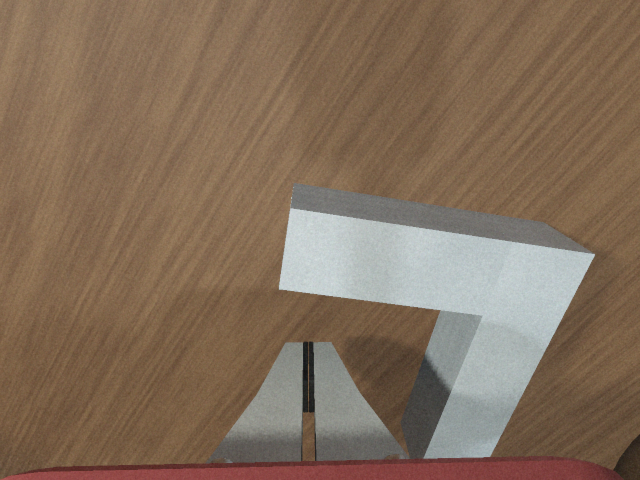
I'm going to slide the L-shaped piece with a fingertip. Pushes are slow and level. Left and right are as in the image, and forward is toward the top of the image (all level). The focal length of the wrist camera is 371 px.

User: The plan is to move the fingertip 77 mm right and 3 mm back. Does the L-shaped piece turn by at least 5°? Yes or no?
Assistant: Yes

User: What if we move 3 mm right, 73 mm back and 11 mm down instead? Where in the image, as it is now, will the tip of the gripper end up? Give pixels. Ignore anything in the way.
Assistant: (316, 466)

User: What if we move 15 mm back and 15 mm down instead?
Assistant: (308, 360)

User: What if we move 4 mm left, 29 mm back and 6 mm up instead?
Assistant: (297, 432)

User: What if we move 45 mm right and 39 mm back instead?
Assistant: (424, 432)
